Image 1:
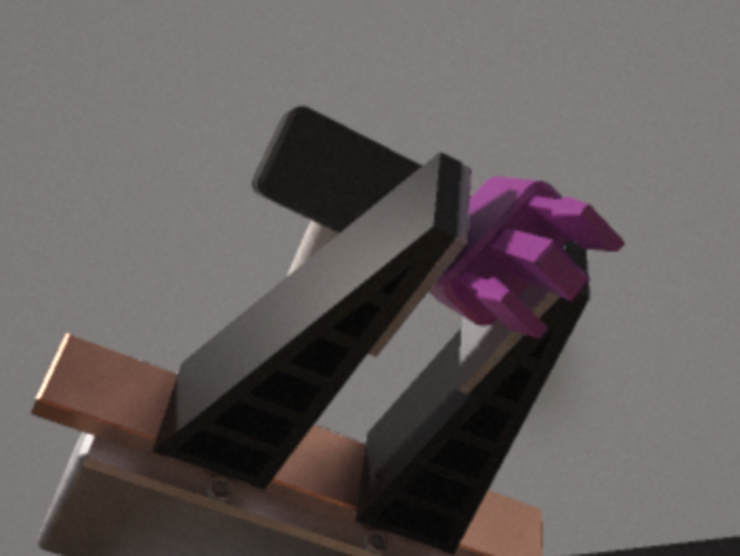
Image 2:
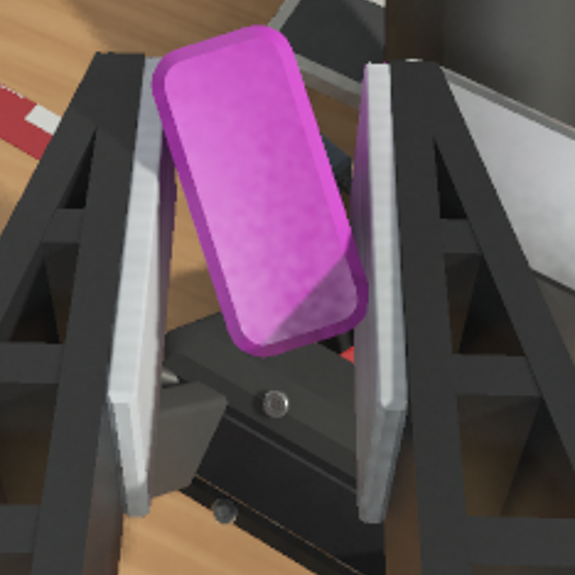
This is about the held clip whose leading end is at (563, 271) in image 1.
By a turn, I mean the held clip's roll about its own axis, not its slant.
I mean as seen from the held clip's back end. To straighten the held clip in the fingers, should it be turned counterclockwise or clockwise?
clockwise
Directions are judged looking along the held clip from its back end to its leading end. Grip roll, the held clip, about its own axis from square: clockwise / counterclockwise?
counterclockwise
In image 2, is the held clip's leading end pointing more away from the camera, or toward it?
away
